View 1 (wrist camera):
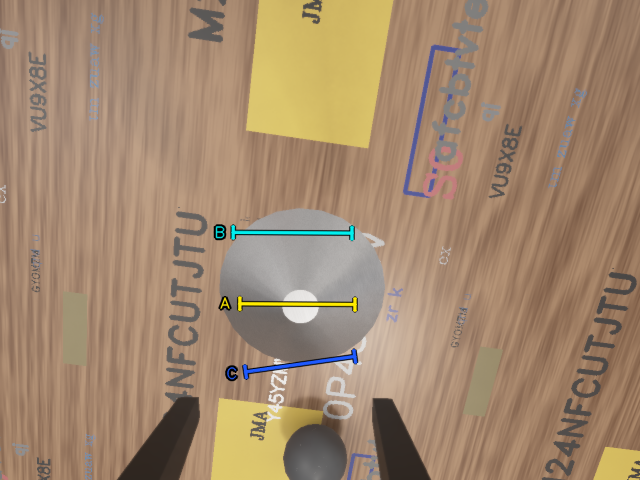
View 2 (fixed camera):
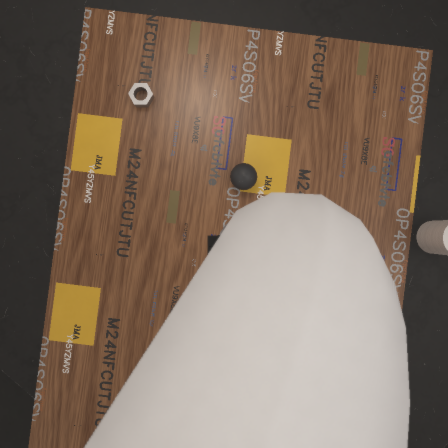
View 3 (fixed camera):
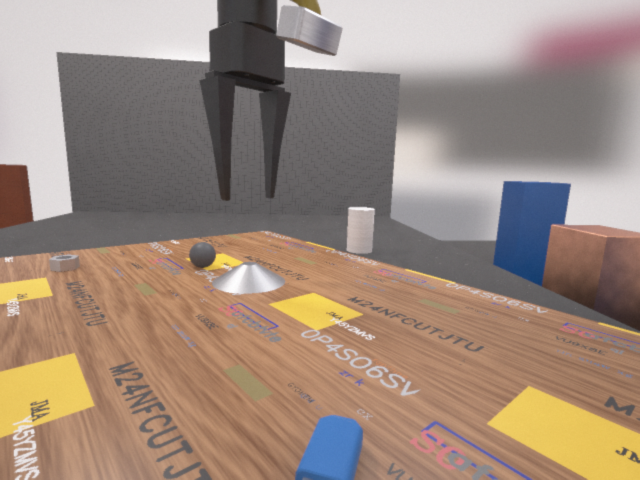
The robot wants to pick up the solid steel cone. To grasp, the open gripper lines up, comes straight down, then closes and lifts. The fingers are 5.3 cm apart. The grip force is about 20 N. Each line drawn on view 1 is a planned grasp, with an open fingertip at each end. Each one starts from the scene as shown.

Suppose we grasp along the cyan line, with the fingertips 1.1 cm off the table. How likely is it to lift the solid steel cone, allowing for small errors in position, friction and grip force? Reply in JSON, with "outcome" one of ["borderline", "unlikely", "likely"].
{"outcome": "unlikely"}

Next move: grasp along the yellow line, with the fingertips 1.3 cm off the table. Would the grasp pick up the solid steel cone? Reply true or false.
false
